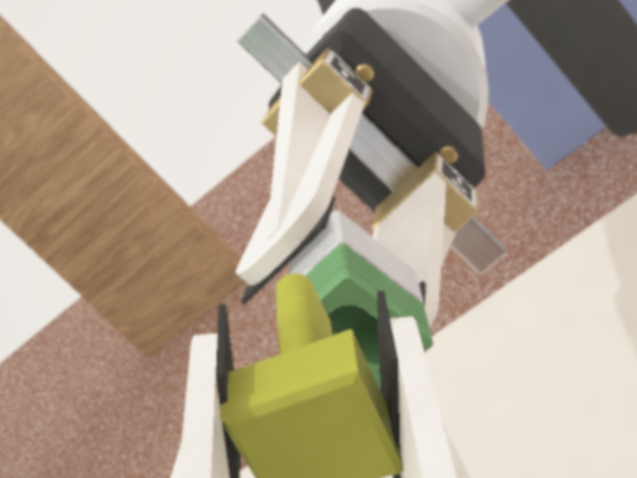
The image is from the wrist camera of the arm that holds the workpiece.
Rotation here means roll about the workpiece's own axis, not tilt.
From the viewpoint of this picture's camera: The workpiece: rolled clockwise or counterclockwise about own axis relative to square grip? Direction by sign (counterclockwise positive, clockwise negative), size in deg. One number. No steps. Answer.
17.8

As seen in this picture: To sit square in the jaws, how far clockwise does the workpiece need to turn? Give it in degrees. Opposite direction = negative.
17.8

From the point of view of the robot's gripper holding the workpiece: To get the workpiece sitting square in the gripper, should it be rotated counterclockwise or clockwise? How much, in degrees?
17.8 degrees clockwise
